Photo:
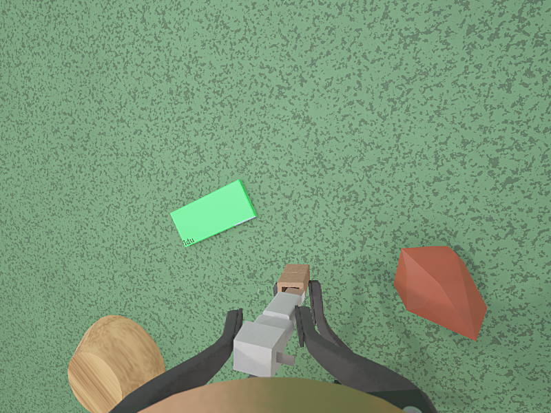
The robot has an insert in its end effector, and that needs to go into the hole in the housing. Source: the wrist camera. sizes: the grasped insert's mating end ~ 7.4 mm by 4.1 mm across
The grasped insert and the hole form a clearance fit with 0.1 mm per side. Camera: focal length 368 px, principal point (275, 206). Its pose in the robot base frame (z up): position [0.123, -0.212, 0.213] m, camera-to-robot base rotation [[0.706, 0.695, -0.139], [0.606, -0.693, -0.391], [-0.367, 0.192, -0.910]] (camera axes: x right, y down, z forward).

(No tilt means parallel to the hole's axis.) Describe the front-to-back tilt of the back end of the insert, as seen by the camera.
Leaning away from the camera
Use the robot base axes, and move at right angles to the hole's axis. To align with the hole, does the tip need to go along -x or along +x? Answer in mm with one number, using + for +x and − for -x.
-2.0
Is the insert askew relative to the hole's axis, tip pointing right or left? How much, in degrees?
right, 7°
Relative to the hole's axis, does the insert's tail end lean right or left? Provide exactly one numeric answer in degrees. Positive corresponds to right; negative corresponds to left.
-7
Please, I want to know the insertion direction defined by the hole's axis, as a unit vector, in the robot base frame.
[-0.13, -0.13, -0.98]
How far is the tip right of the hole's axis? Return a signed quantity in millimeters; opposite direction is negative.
2.5
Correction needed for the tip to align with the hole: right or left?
left
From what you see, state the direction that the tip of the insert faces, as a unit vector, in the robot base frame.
[-0.03, -0.04, -1.00]
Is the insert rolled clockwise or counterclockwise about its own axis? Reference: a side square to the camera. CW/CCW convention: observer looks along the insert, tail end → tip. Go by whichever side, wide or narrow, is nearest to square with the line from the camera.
counterclockwise
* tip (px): (296, 292)
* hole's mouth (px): (290, 291)
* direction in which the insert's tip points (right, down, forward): [0.32, -0.19, 0.93]
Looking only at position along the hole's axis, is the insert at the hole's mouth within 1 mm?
yes
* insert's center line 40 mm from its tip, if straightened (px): (279, 344)
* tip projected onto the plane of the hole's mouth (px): (296, 292)
